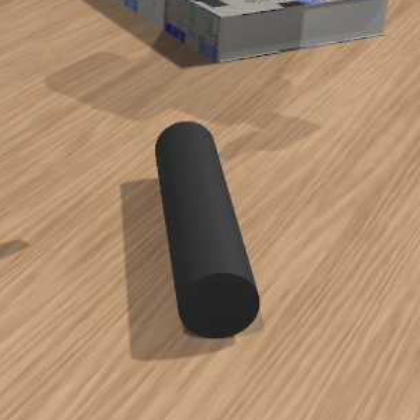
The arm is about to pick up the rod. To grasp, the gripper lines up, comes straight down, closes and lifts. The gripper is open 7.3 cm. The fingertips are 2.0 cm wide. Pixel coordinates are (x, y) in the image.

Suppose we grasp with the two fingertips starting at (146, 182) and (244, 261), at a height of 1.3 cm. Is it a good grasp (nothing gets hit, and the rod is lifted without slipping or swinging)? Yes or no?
No
